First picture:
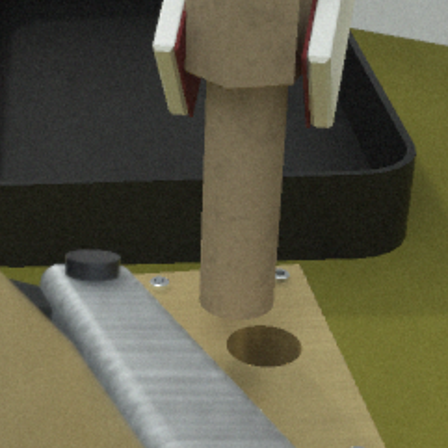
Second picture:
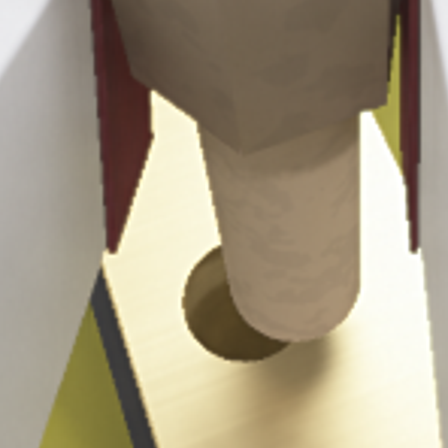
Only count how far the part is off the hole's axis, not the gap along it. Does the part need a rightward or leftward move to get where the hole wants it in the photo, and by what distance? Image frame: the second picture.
Leftward, 5.7 mm
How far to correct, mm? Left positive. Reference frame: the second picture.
5.7 mm
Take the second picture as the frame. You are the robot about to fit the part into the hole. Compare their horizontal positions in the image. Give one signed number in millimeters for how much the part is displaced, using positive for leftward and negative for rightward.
-5.7 mm
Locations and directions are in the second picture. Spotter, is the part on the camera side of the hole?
Yes
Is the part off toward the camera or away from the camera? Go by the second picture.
toward the camera
